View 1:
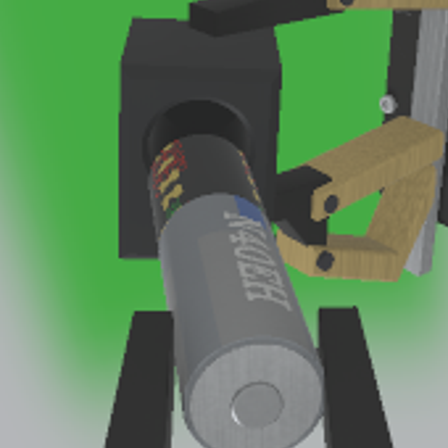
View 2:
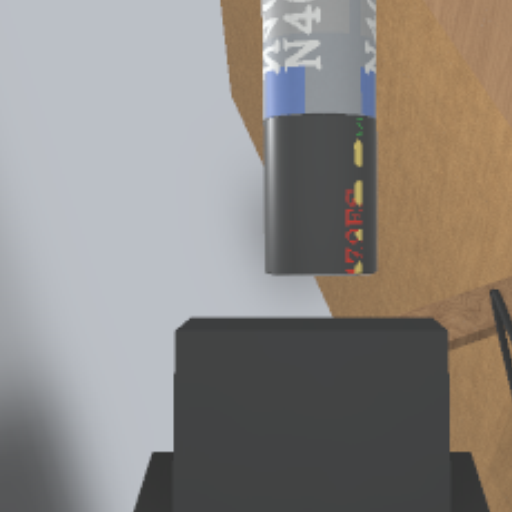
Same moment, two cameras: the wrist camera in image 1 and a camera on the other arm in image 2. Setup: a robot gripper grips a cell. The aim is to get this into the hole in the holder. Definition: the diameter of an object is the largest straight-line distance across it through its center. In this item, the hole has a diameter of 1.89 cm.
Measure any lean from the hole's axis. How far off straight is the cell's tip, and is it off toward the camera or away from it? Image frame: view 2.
7°, away from the camera
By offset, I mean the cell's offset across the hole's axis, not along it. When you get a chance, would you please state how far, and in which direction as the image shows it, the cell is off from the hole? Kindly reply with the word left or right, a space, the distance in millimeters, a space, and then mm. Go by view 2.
left 3 mm
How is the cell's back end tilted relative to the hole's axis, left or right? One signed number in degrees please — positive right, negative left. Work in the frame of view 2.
0
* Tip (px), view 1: (199, 180)
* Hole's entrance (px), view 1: (199, 149)
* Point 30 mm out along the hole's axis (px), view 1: (196, 222)
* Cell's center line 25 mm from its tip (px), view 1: (216, 246)
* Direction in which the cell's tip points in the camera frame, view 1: [-0.16, -0.33, 0.93]
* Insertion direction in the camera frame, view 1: [-0.04, -0.32, 0.95]
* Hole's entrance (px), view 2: (339, 319)
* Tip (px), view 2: (321, 274)
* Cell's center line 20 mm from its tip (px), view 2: (320, 150)
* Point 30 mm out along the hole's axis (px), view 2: (338, 137)
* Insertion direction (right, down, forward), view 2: [0.00, 1.00, -0.08]
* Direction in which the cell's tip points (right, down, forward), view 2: [0.01, 1.00, 0.04]
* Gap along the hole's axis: 7 mm
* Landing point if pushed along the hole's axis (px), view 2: (321, 319)
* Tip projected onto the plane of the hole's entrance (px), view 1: (200, 163)
